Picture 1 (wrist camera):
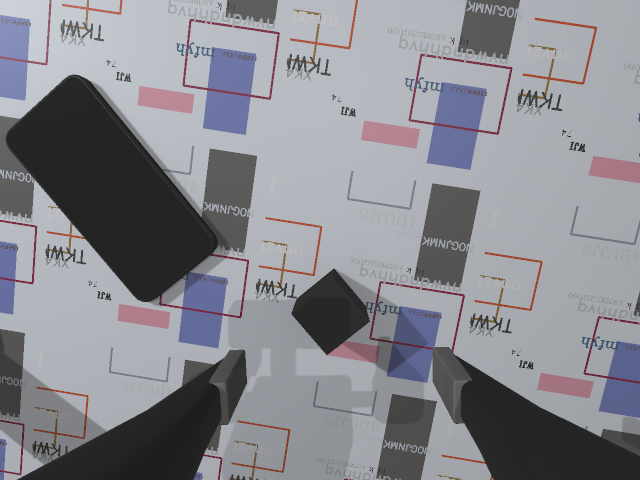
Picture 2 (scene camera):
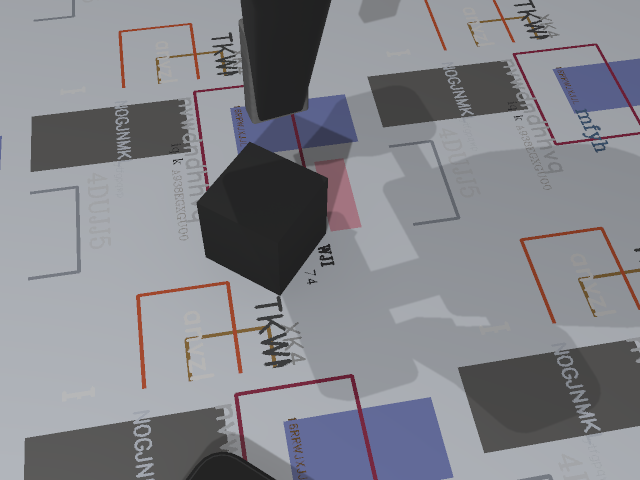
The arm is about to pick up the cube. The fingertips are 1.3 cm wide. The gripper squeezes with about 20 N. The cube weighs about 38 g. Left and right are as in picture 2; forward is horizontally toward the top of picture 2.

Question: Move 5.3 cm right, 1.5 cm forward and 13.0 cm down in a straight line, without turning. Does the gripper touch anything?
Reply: Yes
